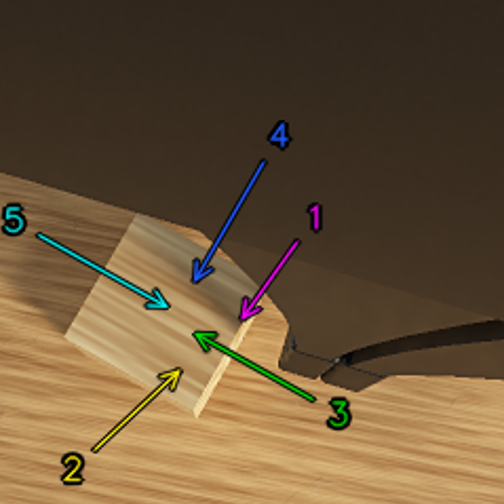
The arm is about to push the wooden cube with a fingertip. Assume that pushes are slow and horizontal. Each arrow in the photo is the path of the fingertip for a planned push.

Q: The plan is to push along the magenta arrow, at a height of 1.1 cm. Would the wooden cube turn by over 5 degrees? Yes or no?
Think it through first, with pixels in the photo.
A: The push goes from [297, 241] to [242, 317].
In the photo, it goes mostly down.
The center of mass is at [169, 322]. Projected to the push's height, it's at [171, 326].
The push's line passes right of the center of mass.
Pushing down, right of the center of mass, turns it clockwise.
Answer: Yes
